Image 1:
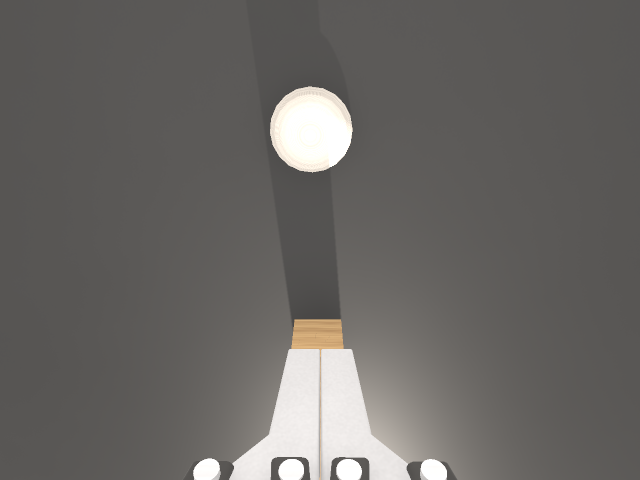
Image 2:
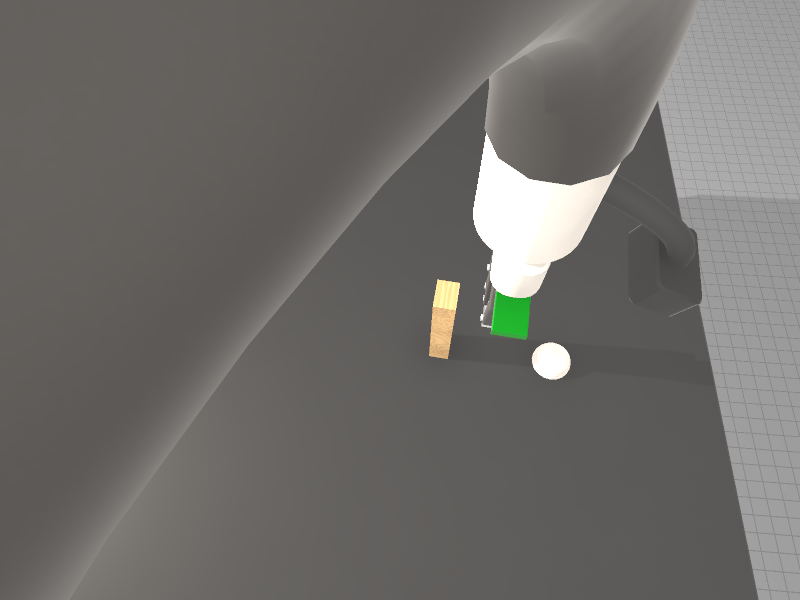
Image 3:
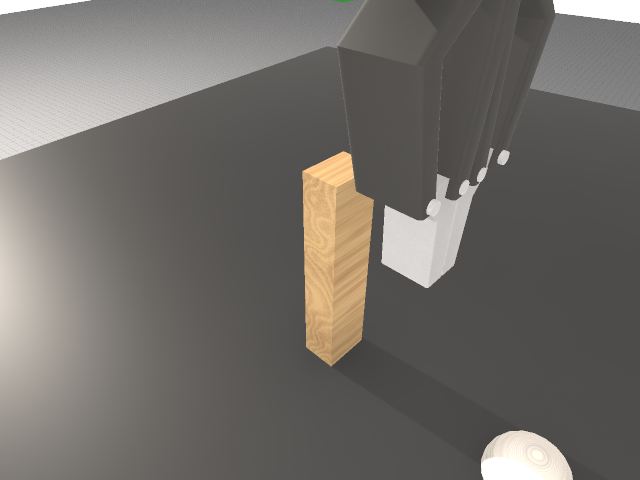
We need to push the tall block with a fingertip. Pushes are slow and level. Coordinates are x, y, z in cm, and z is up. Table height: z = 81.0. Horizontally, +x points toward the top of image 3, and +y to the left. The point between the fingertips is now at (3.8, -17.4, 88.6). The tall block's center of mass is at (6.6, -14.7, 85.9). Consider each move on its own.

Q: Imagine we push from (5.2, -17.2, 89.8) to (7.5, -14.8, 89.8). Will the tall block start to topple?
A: Yes

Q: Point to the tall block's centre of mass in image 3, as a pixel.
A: (336, 268)

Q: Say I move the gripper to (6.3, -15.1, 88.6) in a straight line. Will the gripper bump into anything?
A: Yes.
